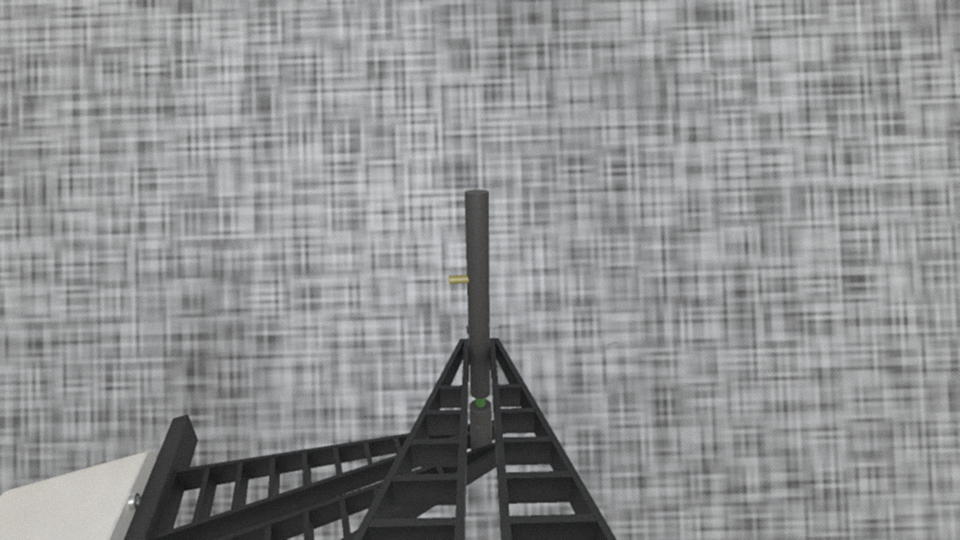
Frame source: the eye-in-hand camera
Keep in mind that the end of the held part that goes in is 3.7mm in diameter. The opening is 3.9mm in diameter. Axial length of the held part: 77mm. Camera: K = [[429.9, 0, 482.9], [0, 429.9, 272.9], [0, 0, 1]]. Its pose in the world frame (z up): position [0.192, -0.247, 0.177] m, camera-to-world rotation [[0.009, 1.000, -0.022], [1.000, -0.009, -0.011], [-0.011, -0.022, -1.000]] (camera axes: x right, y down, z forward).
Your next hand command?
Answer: It's lined up and straight, so slide it straight in.

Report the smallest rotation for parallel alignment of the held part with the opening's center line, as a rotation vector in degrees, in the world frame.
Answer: [0, 0, 0]

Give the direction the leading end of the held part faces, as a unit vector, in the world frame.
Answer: [0.93, 0.00, -0.38]

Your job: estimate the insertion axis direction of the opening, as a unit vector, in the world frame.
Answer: [0.93, 0.00, -0.38]

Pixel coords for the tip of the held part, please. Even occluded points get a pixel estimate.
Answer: (480, 404)

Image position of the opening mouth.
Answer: (480, 404)

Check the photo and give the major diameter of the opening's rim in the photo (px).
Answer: 11

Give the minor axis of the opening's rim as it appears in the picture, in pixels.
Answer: 7

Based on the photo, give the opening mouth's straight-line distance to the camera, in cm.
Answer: 16.3 cm

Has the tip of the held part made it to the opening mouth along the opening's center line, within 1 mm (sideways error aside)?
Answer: yes

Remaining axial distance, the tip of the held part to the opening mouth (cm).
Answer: 0.02 cm

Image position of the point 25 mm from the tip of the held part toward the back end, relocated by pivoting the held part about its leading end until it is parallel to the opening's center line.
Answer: (479, 343)

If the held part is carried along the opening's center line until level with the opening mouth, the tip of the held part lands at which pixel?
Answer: (480, 404)
